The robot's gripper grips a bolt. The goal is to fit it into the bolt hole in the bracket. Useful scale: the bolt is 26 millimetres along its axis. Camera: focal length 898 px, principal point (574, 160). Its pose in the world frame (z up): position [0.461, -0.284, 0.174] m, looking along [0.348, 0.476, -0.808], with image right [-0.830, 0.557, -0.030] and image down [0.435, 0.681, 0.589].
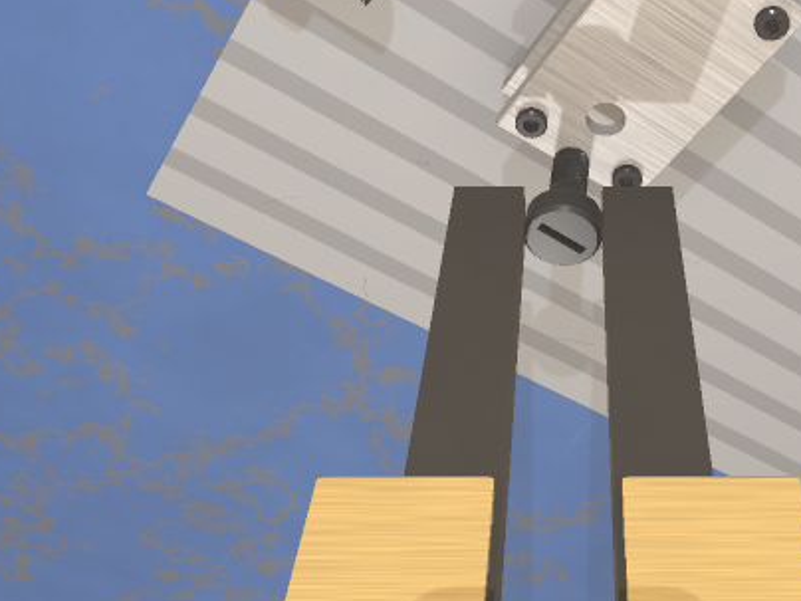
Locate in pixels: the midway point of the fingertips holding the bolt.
(563, 206)
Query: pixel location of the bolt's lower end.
(571, 160)
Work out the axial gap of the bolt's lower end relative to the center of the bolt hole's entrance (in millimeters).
0.3 mm
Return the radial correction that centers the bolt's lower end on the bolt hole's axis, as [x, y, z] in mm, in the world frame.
[-11.8, -4.8, 0.0]
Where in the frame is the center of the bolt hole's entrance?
(605, 119)
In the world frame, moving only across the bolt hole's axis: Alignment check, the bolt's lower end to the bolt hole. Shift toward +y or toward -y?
-y
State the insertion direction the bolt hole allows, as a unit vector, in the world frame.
[0.00, 0.00, -1.00]
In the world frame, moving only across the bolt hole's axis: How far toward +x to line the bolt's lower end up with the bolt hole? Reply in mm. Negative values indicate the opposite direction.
-11.8
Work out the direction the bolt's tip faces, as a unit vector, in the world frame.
[-0.03, 0.03, -1.00]
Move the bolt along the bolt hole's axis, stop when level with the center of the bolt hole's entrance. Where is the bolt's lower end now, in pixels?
(571, 160)
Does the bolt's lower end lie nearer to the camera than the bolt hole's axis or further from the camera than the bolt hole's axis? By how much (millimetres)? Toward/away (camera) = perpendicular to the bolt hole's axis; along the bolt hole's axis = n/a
further, 10.7 mm
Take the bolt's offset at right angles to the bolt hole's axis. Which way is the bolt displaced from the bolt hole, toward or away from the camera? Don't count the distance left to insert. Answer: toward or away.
away
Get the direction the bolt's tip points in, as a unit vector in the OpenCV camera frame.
[0.07, -0.58, 0.81]
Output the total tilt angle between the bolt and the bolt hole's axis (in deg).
2.3°
